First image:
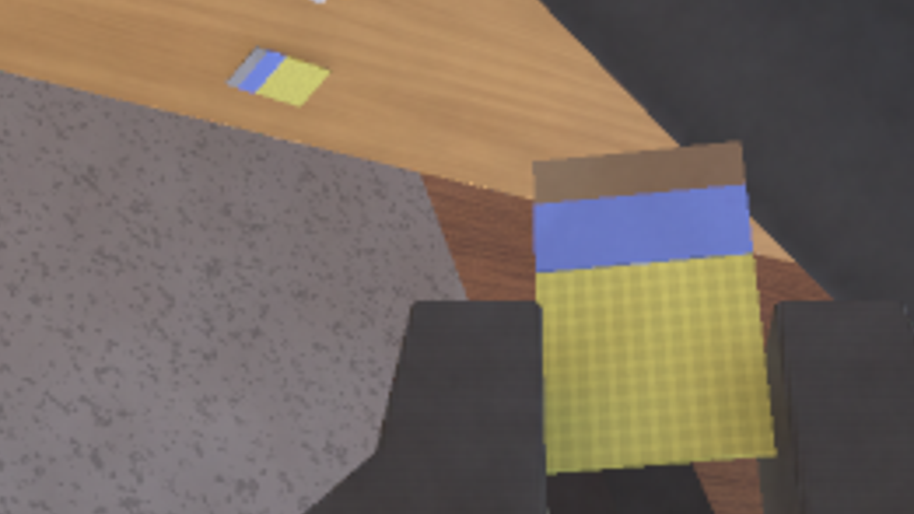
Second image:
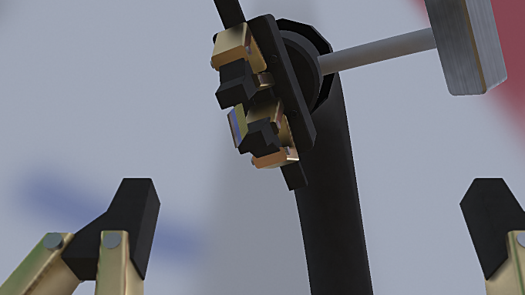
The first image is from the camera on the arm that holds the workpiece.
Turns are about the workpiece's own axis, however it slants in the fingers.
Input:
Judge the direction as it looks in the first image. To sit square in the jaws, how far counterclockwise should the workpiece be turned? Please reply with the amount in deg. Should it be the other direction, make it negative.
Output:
-9

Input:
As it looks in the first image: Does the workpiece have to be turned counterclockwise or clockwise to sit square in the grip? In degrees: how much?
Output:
9° clockwise
